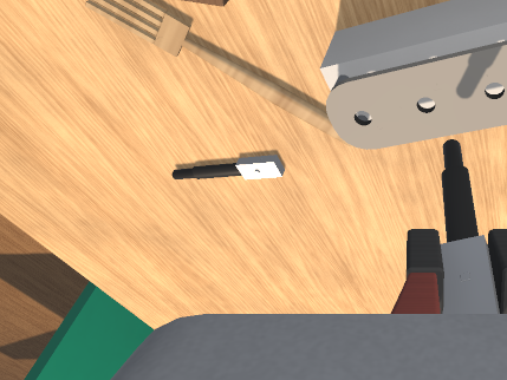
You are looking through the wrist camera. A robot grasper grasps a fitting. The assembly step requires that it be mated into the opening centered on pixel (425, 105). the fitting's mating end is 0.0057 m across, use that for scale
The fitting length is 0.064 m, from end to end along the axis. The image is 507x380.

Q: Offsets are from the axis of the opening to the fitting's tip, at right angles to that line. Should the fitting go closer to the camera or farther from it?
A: Closer
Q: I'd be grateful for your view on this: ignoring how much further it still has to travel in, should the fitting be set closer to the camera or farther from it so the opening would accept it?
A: closer
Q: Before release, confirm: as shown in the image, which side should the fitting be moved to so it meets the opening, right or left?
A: Left
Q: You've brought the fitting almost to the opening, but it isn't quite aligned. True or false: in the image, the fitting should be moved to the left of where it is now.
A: True
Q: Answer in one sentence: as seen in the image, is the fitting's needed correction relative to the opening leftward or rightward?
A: Its needed correction is leftward.
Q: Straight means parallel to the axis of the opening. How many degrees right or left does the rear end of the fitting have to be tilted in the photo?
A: 7° left.
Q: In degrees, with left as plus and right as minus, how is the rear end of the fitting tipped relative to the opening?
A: -7°
